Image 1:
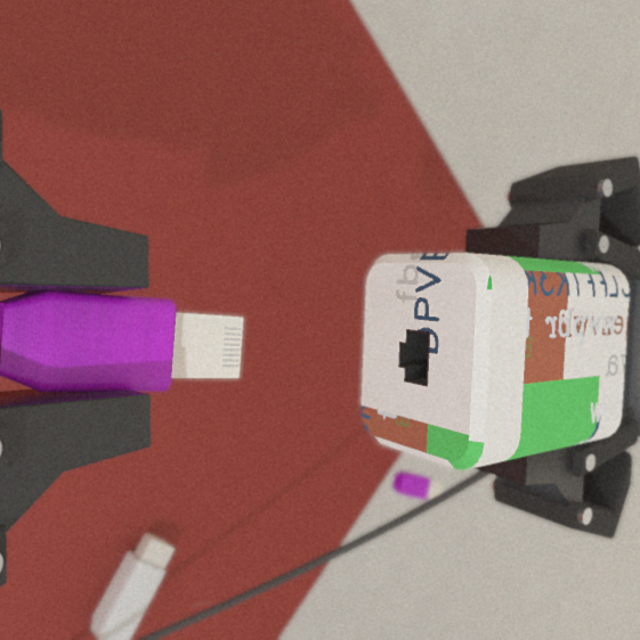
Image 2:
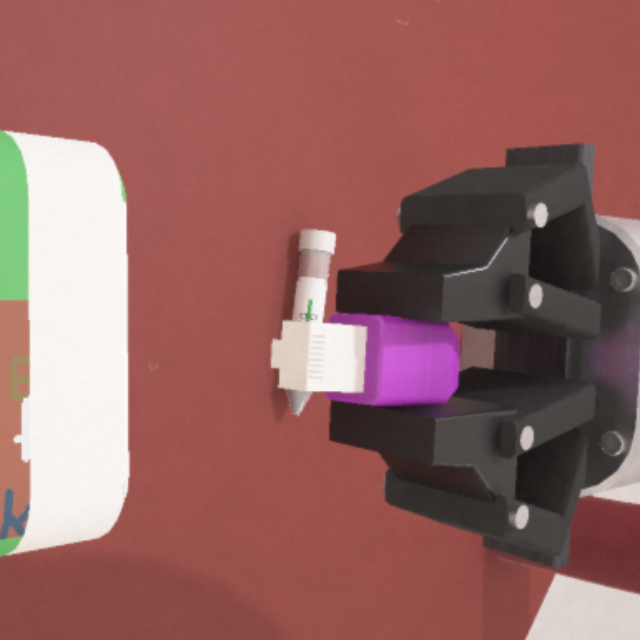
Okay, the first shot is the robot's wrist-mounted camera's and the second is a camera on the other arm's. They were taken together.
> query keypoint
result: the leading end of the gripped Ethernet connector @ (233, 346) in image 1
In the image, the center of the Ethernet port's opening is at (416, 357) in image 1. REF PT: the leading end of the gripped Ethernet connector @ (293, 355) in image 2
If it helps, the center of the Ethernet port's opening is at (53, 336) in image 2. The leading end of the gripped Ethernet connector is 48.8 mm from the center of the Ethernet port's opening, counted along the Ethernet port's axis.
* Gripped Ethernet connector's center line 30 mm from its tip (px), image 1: (73, 340)
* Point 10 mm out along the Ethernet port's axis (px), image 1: (385, 359)
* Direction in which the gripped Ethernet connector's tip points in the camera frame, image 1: [0.79, 0.06, 0.61]
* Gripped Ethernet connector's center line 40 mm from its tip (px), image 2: (434, 362)
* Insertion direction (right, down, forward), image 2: [-0.79, 0.00, -0.62]
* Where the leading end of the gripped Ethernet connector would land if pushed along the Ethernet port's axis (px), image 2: (47, 366)
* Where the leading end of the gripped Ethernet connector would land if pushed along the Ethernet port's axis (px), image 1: (413, 339)

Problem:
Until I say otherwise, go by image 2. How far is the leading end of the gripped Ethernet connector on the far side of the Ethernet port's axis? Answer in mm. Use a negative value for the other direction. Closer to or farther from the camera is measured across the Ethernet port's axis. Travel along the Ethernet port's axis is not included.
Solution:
+1.7

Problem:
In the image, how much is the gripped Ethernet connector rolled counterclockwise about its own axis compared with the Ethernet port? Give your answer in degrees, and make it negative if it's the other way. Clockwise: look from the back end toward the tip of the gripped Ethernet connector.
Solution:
+2

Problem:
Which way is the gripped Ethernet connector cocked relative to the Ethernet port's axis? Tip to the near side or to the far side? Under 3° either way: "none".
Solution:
none

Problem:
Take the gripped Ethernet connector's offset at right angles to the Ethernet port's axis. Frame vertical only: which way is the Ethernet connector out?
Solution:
Toward the bottom

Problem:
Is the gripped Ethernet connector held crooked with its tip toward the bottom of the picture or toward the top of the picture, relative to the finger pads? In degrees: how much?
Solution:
Up, 4°
